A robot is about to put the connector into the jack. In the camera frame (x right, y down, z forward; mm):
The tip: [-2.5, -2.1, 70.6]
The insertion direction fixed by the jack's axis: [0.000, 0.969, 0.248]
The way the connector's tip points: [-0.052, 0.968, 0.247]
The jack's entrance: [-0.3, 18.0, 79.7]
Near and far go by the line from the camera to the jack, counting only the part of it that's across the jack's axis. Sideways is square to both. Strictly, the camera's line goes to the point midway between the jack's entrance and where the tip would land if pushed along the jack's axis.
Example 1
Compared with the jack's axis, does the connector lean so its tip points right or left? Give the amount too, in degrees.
left, 3°
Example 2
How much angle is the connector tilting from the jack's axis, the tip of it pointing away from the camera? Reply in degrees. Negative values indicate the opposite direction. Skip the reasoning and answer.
0
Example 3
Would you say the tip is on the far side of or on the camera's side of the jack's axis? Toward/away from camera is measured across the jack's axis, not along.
camera's side
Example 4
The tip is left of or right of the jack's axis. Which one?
left
